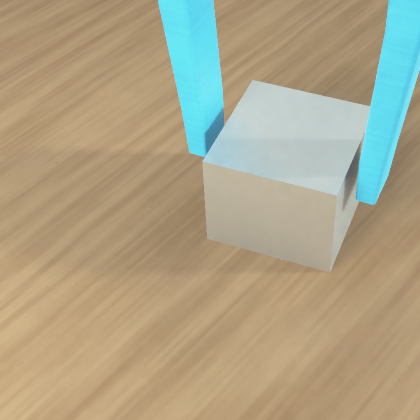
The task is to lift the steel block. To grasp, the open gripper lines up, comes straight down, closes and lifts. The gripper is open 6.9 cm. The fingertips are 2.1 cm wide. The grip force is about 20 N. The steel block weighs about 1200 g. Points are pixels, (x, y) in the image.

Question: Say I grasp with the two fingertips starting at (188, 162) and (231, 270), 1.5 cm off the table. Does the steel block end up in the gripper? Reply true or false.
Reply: false
